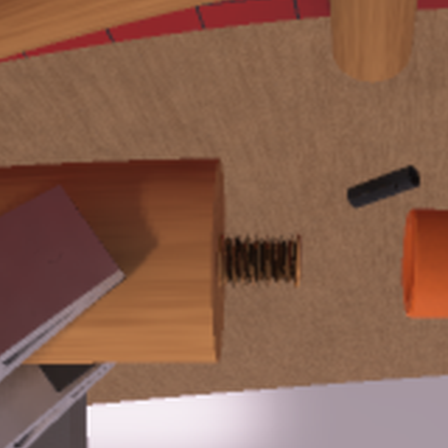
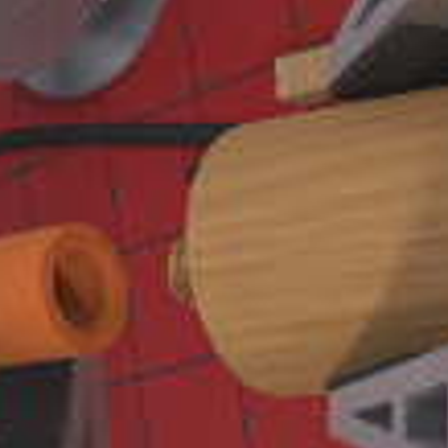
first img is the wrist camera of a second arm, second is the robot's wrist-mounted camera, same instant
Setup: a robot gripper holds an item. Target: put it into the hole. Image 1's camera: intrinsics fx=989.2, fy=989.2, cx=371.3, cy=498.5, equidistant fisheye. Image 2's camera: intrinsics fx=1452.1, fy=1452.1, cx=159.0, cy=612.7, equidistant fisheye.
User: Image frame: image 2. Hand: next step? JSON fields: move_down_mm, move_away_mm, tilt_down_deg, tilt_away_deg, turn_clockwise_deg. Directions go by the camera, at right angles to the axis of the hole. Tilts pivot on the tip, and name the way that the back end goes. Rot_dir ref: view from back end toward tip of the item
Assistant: {"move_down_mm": 0.0, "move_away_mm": 0.0, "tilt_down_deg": 0, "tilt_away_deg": 0, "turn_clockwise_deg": 0}
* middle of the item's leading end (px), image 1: (300, 260)
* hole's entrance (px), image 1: (408, 262)
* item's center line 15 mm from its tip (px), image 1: (195, 260)
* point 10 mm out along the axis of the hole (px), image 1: (338, 261)
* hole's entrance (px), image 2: (86, 288)
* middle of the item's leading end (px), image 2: (188, 271)
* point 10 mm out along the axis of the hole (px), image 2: (150, 277)
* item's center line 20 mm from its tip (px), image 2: (340, 250)
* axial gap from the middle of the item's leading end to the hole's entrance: 1.6 cm
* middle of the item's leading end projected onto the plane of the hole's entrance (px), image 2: (86, 288)
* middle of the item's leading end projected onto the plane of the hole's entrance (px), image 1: (408, 262)
